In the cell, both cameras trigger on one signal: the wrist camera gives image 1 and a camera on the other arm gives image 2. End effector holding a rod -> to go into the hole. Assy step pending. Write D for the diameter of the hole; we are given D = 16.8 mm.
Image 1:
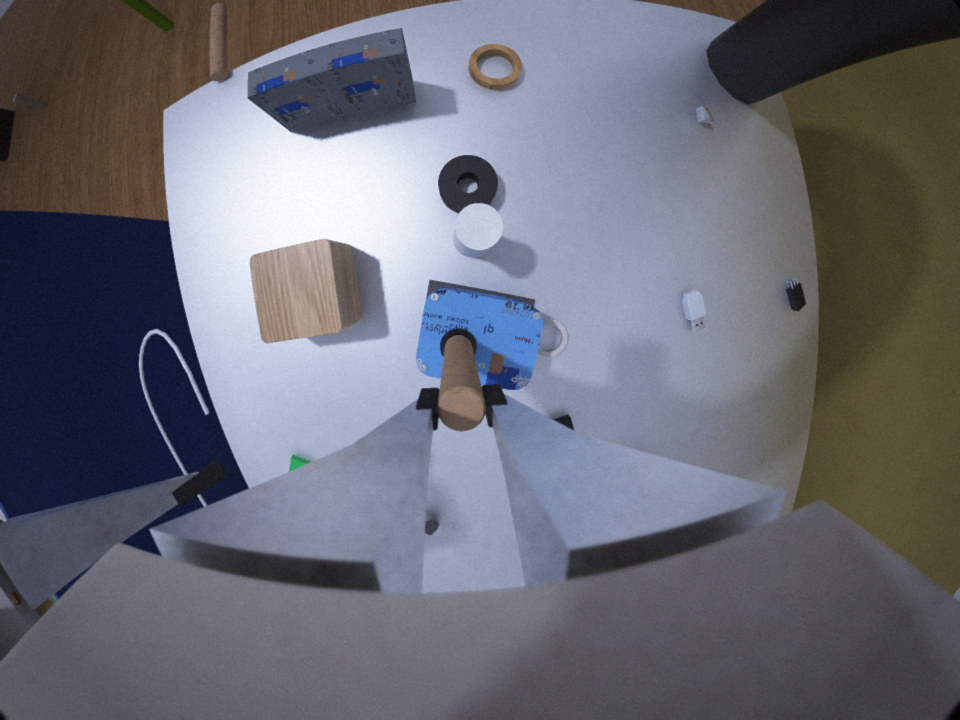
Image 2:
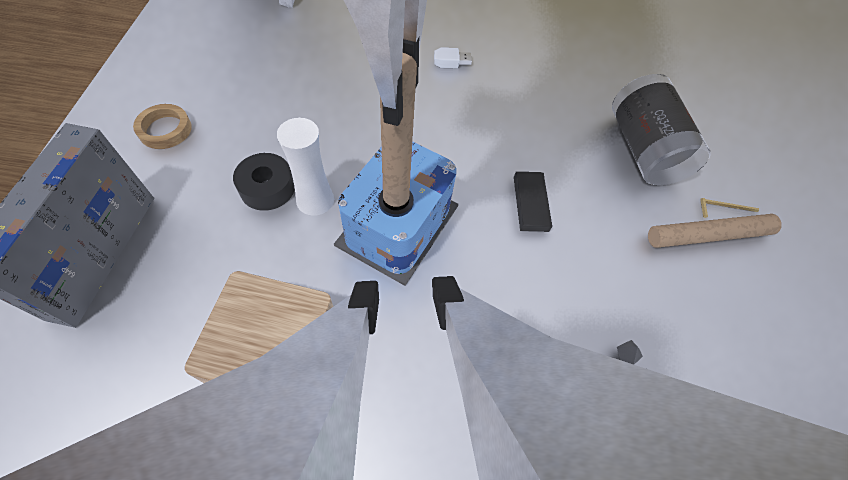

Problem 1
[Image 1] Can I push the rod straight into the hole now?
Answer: Yes. It's lined up and straight, so slide it straight in.
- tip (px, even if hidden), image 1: (458,348)
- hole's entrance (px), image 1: (458,347)
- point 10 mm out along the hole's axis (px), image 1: (458,350)
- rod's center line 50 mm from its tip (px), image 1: (459,370)
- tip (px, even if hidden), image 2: (396,196)
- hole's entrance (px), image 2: (396,199)
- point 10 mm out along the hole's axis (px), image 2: (396,190)
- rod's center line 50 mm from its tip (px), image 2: (396,142)
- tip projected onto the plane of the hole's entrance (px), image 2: (396,199)
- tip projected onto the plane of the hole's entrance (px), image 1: (458,347)
